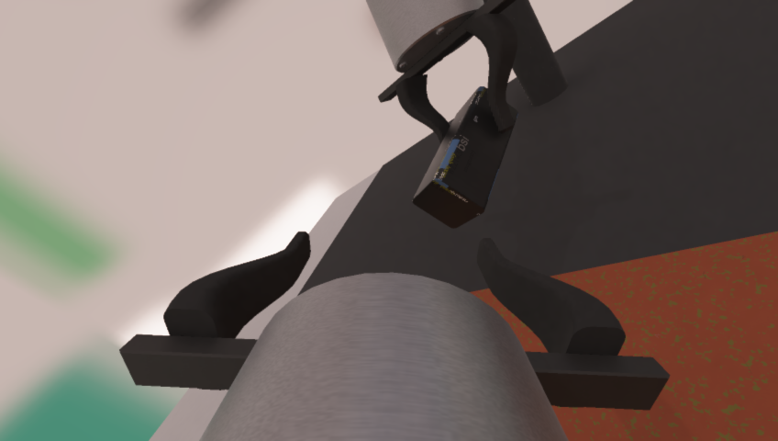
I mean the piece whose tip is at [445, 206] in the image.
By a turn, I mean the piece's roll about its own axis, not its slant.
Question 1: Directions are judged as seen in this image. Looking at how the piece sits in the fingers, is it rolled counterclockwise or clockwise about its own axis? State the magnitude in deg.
19 deg counterclockwise

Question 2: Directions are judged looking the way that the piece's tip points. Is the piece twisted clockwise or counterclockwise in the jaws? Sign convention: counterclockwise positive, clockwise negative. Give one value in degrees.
-19

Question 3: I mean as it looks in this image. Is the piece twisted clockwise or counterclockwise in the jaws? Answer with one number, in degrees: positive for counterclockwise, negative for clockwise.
19

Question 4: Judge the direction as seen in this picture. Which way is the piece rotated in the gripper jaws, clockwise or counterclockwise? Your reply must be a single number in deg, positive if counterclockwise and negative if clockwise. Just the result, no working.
19
